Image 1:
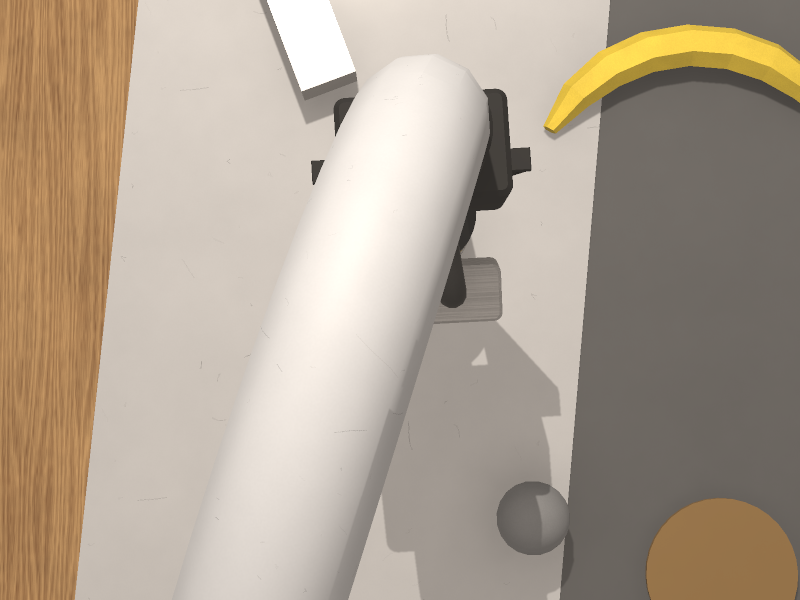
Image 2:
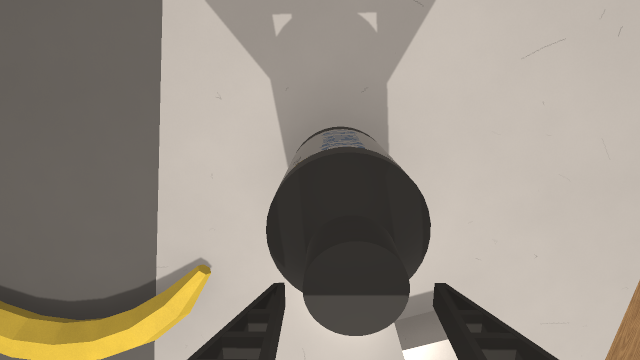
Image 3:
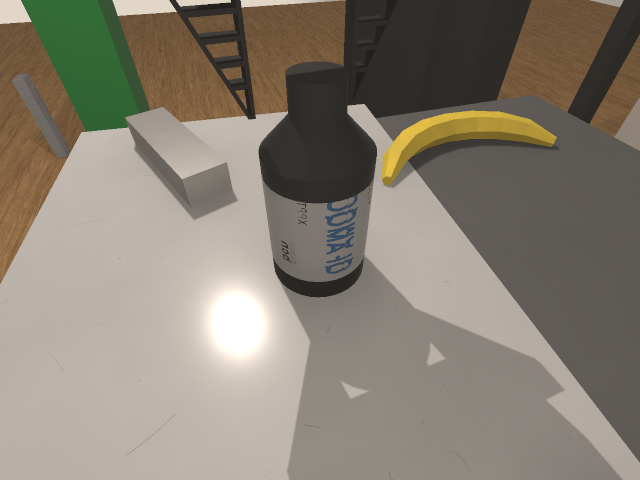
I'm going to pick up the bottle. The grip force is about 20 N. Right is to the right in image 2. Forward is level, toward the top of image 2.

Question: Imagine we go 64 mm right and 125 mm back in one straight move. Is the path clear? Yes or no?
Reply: Yes
